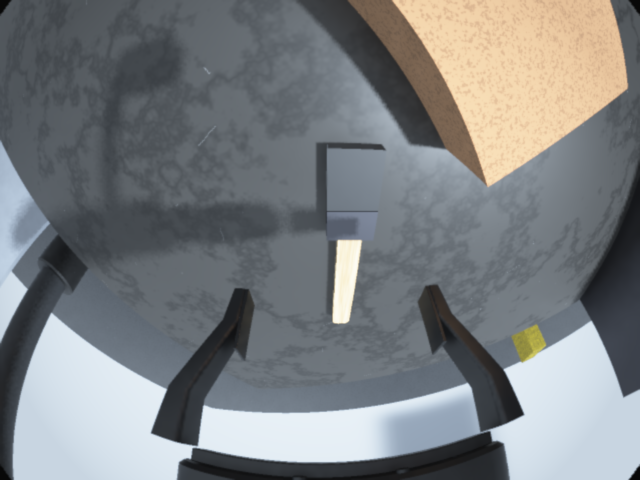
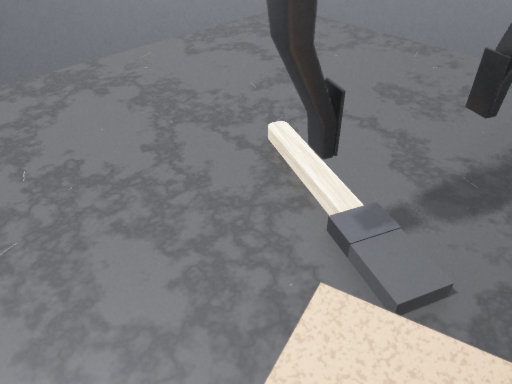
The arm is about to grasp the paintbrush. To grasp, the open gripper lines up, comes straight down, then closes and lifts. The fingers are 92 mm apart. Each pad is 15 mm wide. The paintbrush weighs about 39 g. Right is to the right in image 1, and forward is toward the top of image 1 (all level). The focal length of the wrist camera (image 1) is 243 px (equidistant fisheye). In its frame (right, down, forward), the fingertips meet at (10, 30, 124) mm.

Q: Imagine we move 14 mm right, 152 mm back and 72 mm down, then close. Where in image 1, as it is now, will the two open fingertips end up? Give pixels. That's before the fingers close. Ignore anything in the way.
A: (300, 323) and (376, 321)

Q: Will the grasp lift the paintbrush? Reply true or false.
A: false
